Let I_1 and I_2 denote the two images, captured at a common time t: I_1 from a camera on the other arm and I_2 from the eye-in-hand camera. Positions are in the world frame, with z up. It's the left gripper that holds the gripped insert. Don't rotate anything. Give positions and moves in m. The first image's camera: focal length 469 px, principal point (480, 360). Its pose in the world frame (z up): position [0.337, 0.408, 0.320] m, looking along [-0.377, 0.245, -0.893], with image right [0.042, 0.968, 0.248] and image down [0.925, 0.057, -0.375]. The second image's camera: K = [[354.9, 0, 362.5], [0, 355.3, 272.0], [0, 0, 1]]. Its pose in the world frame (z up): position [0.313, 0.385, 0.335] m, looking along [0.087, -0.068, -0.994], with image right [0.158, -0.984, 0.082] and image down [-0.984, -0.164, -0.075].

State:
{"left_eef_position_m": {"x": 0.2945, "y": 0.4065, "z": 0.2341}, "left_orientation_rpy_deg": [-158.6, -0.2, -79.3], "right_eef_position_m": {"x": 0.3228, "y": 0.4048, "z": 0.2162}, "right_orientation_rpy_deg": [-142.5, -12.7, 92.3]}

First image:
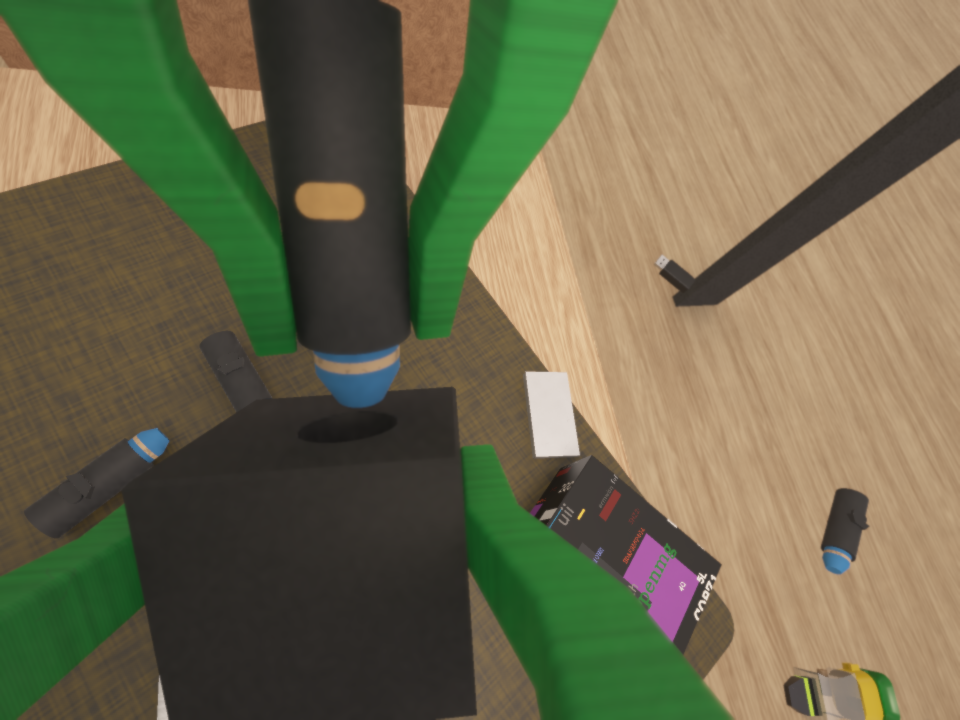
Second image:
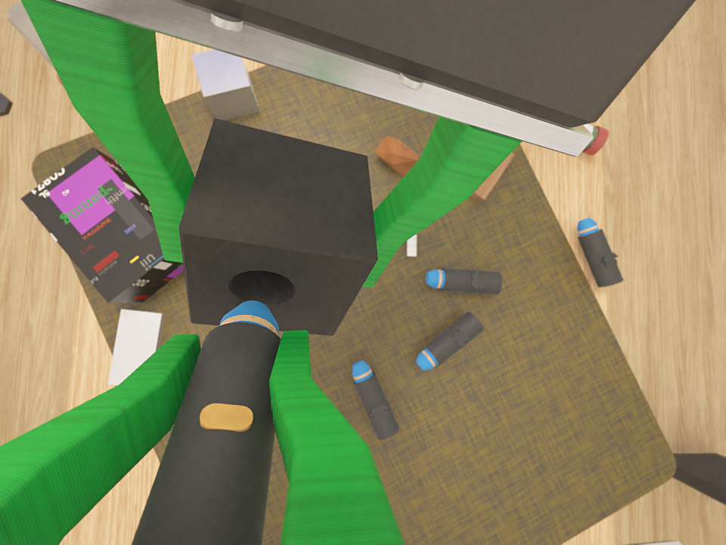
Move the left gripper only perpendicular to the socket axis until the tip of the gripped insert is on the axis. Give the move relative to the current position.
{"x": 0.0039, "y": -0.0027, "z": 0.0055}
